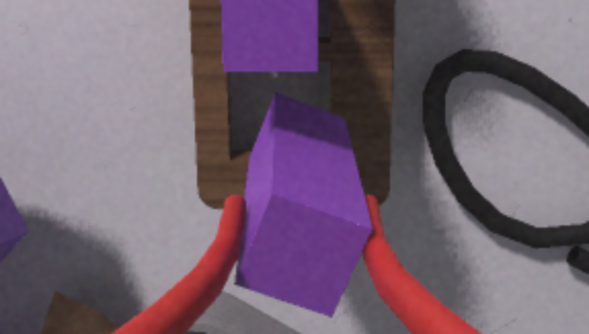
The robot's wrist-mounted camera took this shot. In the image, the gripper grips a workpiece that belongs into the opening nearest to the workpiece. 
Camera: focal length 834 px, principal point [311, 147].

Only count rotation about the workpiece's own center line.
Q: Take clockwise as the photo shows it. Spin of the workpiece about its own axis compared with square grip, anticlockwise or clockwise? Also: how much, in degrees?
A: 22° clockwise

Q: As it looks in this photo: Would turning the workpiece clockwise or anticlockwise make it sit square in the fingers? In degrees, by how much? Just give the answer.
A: 22° anticlockwise

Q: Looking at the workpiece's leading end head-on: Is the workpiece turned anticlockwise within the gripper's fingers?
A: yes

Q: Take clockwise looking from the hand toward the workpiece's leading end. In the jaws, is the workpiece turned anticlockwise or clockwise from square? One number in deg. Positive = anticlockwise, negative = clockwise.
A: -22
